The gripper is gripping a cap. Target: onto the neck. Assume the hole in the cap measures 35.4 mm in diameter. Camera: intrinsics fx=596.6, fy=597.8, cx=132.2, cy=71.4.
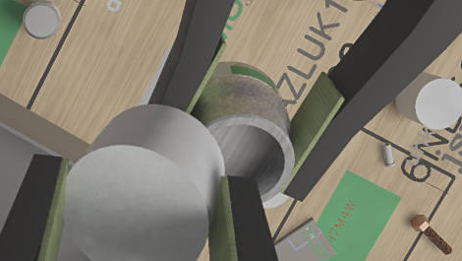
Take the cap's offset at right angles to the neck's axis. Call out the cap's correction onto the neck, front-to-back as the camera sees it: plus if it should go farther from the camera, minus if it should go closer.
+7 mm
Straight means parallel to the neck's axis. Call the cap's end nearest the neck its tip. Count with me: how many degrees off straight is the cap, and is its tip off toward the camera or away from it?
7 degrees, away from the camera.
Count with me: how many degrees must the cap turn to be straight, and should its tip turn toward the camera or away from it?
7 degrees, toward the camera.
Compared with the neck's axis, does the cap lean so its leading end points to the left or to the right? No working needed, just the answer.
Right
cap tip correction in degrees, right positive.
-13
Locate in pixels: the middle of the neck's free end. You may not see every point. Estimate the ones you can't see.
(239, 164)
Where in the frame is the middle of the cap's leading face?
(158, 165)
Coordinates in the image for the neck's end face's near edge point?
(235, 117)
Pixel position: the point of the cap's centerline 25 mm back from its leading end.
(136, 208)
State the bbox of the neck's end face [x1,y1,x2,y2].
[186, 117, 292, 207]
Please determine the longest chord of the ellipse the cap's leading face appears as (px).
132 px
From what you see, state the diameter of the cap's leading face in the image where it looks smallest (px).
113 px
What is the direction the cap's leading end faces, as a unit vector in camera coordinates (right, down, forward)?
[0.28, -0.31, 0.91]
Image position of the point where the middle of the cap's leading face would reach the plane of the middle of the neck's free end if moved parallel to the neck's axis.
(159, 152)
